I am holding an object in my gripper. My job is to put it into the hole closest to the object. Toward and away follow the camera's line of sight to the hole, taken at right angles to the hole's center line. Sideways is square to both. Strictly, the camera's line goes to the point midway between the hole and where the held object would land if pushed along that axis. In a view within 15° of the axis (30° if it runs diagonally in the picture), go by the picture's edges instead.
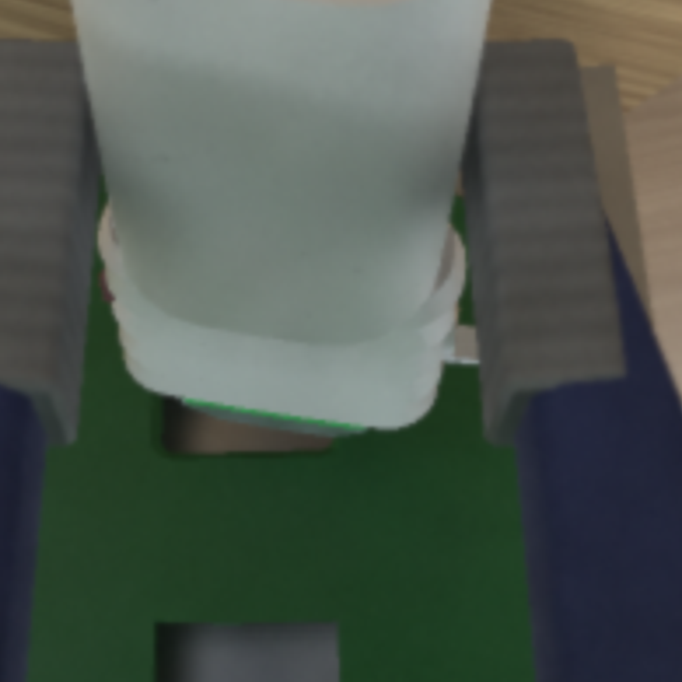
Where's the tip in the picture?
[280, 401]
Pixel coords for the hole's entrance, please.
[245, 411]
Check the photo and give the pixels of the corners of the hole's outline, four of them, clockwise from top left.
[160, 374], [331, 369], [333, 447], [158, 451]
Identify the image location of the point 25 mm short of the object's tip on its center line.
[280, 306]
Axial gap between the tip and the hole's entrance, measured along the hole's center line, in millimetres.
10.4 mm
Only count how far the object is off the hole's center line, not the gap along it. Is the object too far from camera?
No
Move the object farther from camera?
Yes
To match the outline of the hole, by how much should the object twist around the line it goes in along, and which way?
Anticlockwise, 10°.
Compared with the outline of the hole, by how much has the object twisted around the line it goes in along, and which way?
Clockwise, 10°.
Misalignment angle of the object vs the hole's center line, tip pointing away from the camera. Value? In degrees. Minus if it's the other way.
-3
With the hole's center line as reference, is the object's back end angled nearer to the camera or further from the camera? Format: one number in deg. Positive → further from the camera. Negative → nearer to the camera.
3
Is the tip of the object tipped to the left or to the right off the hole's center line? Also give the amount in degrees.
10 degrees left
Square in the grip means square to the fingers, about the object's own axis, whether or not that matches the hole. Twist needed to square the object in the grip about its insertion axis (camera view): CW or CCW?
CCW
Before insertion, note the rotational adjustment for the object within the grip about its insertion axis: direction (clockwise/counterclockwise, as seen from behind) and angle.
Counterclockwise, 10°
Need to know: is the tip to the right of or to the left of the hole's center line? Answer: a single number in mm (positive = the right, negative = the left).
4.0
